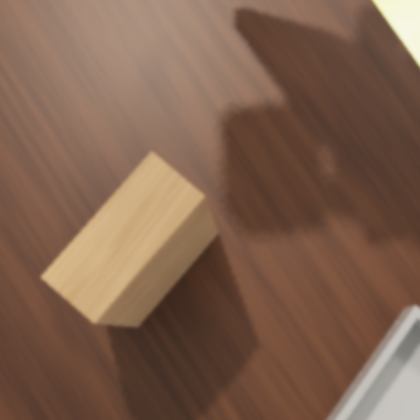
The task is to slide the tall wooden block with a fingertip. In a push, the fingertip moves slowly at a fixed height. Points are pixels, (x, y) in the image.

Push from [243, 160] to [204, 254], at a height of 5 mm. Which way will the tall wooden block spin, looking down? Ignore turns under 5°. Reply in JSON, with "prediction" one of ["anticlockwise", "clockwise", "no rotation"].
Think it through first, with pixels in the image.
In the image, it goes mostly down.
The center of mass is at [143, 251]. Projected to the push's height, it's at [157, 261].
The push's line passes right of the center of mass.
Pushing down, right of the center of mass, turns it clockwise.
Answer: {"prediction": "clockwise"}
